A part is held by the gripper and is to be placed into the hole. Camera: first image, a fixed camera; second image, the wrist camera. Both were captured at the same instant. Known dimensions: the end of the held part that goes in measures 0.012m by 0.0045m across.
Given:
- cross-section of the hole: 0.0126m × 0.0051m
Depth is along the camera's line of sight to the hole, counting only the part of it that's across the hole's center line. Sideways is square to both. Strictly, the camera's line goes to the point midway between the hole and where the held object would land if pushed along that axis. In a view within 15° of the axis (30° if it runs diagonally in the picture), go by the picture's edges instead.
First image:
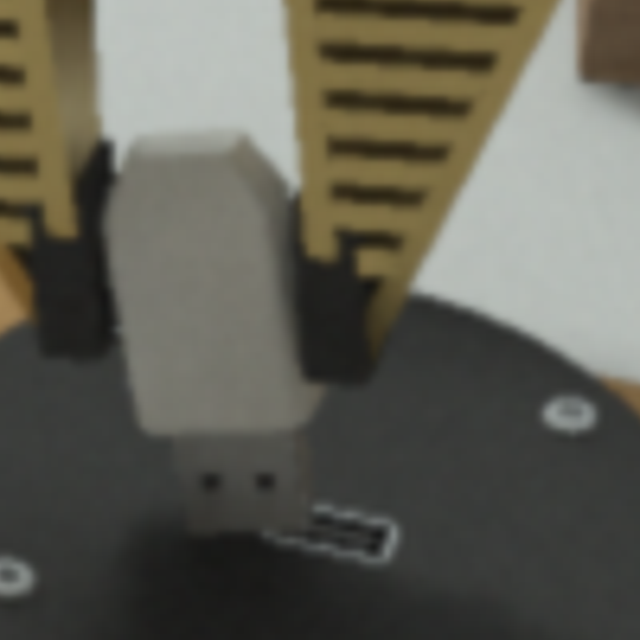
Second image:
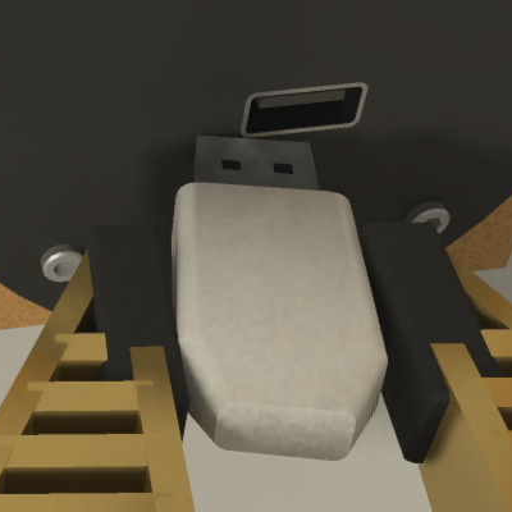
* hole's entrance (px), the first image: [323, 529]
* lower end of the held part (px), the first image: [253, 523]
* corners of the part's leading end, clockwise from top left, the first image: [199, 513], [319, 510], [308, 532], [187, 535]
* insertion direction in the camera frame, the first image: [0.00, 0.76, 0.65]
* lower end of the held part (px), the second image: [250, 155]
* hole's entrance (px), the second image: [303, 110]
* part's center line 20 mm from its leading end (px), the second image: [264, 270]
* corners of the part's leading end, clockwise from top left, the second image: [197, 134], [310, 141], [304, 176], [193, 168]
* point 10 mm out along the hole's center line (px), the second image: [340, 170]
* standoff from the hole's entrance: 2 mm
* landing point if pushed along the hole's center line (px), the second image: [244, 143]
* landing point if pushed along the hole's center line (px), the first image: [251, 539]

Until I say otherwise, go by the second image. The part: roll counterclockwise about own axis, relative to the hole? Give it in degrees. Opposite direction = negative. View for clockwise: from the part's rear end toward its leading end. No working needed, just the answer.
0.0

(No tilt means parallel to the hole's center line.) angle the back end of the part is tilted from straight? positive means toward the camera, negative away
+15.1°

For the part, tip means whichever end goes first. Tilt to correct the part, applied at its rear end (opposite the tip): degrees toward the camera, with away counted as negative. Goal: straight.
-15.1°

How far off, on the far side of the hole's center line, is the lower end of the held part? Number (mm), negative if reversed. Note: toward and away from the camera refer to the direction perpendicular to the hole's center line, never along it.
0

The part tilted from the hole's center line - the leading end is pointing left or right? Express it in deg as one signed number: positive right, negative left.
10.3

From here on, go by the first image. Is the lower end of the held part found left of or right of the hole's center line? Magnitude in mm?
7 mm left

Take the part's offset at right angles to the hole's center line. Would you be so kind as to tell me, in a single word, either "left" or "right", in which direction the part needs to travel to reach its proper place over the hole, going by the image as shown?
right

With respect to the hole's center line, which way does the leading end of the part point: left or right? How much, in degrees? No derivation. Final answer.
14.9 degrees right

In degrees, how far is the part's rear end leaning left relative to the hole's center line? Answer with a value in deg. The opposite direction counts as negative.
14.9
